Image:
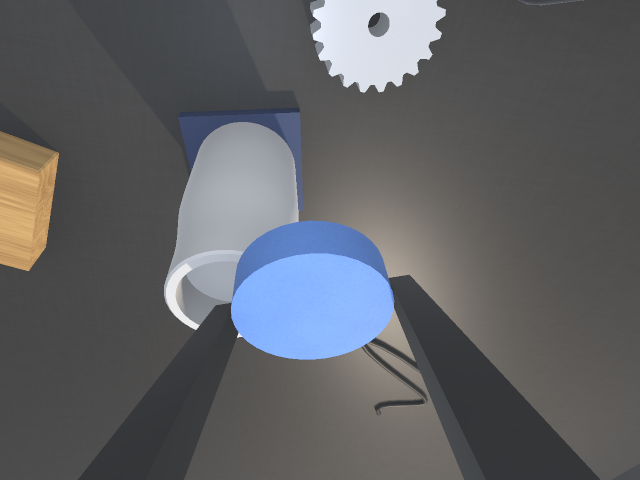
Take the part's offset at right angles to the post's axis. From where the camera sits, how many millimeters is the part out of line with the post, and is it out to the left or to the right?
27 mm, to the right
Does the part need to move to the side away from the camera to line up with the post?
Yes
